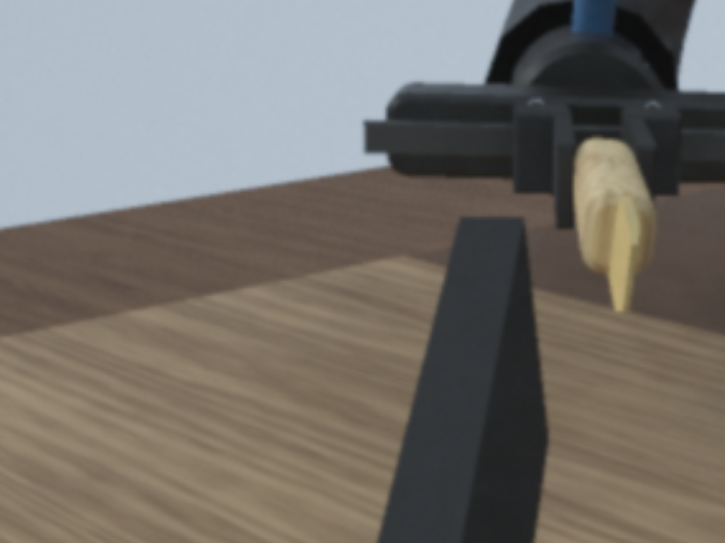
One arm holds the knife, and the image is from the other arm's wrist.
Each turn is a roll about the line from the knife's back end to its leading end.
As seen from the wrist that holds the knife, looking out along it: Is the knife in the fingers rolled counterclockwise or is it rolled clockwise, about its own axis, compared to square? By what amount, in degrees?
6° counterclockwise

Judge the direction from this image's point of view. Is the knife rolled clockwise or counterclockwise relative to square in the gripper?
Clockwise

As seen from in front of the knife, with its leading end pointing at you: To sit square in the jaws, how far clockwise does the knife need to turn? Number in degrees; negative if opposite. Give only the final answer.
-6
